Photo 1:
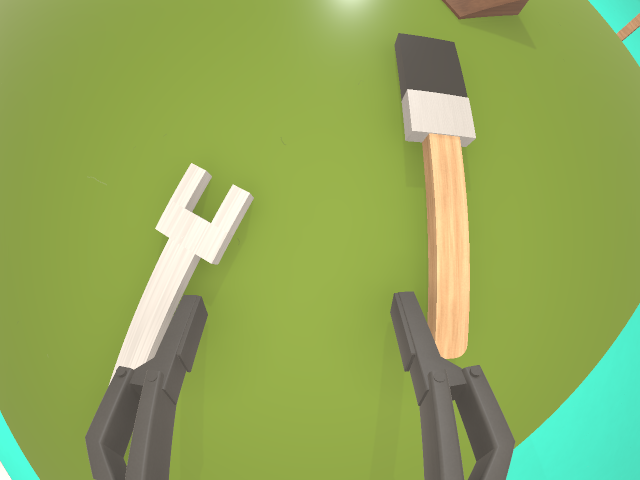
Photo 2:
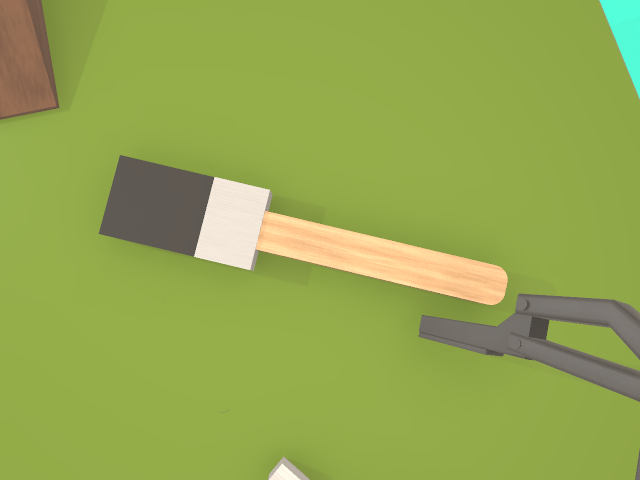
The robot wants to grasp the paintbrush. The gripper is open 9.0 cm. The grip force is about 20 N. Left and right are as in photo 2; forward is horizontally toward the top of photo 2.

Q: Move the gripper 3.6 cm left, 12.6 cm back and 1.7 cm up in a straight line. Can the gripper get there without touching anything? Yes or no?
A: No
